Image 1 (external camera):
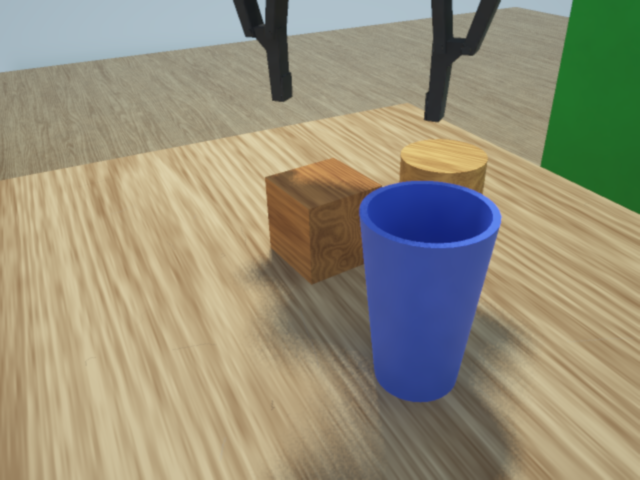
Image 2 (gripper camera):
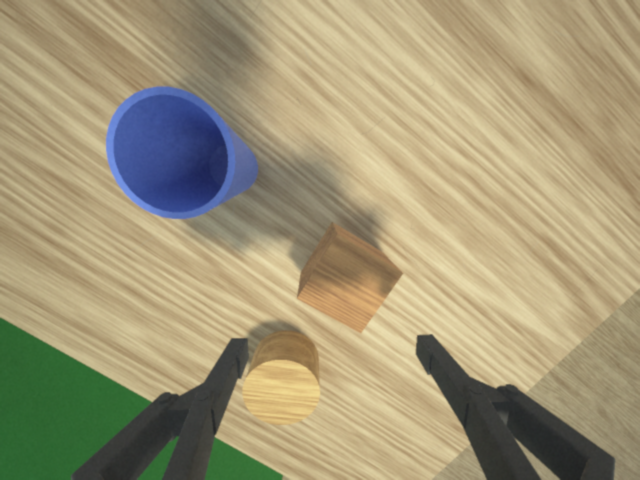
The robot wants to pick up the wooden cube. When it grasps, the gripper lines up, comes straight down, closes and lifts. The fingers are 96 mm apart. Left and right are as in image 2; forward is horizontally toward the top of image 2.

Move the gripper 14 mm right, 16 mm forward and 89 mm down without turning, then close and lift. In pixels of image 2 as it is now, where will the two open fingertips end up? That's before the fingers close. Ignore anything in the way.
(287, 269) and (394, 268)

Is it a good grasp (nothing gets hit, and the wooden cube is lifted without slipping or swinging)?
Yes

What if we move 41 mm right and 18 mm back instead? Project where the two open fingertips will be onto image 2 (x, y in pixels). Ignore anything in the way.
(321, 373) and (482, 370)

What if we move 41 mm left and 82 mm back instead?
(192, 462) and (342, 458)
